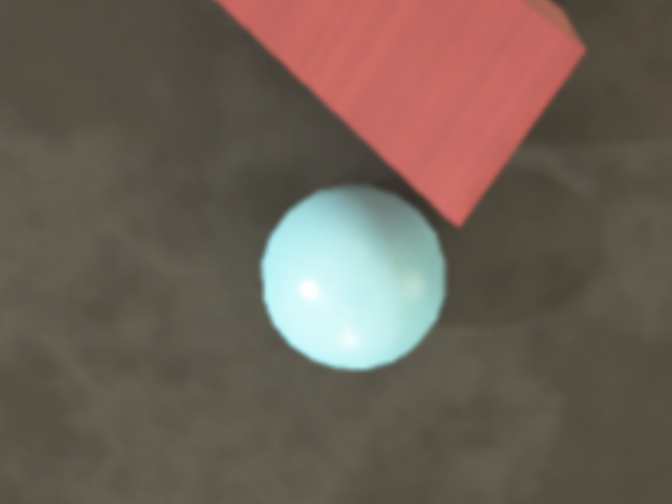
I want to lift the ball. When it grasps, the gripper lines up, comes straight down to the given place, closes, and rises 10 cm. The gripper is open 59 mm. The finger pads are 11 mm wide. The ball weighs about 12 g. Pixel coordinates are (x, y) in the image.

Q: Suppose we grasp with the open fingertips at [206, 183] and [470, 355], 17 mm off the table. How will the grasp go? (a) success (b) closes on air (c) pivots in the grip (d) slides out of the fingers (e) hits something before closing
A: a
